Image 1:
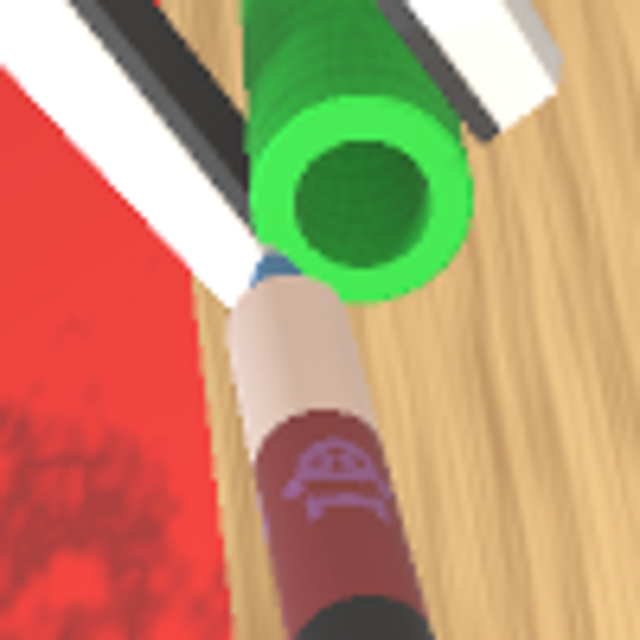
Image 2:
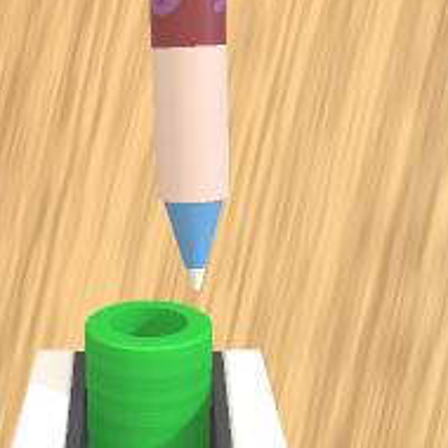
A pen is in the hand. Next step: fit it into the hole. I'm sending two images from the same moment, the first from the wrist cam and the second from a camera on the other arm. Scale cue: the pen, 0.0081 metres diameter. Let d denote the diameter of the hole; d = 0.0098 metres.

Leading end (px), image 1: x=268, y=249
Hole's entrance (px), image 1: x=363, y=205
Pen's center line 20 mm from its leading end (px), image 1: x=305, y=405
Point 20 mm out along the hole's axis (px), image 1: x=380, y=345
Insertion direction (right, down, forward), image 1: [-0.09, -0.65, 0.75]
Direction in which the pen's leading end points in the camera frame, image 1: [-0.17, -0.67, 0.72]
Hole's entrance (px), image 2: x=148, y=321
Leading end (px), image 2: x=196, y=289
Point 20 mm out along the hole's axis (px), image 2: x=148, y=159
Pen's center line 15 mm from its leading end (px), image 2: x=192, y=158
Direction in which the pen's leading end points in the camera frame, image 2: [0.05, 0.95, 0.32]
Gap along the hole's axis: 6 mm
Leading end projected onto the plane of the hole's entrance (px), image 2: x=195, y=334
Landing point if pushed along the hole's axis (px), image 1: x=266, y=211
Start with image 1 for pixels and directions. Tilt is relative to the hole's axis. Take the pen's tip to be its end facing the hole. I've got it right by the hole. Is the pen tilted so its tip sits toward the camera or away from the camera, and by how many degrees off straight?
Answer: Tip toward the camera, 2°
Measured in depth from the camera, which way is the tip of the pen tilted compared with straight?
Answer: Toward the camera
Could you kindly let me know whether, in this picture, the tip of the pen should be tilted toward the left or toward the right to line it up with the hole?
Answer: The tip should be tilted toward the right.
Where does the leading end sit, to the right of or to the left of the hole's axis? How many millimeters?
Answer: 7 mm left
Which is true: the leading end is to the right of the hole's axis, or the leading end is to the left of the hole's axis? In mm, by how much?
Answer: 7 mm left
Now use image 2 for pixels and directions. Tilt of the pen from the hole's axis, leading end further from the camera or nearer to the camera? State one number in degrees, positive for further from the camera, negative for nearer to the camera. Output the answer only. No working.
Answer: -5
